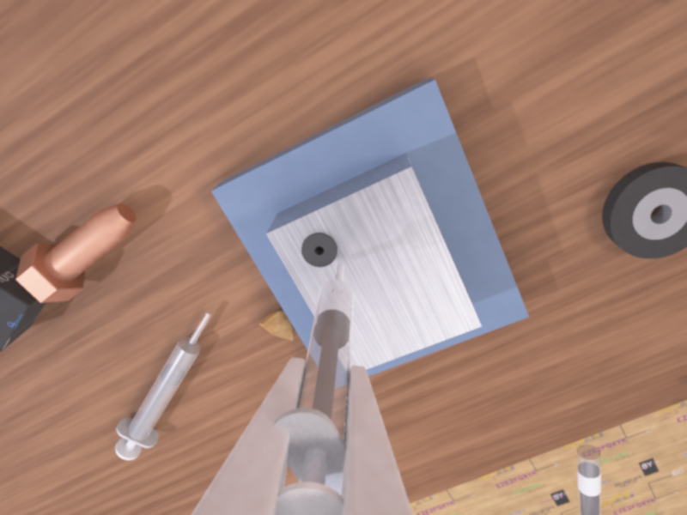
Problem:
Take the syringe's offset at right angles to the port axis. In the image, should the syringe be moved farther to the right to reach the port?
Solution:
No
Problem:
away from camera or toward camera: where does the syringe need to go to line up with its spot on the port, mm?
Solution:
toward camera, 3 mm
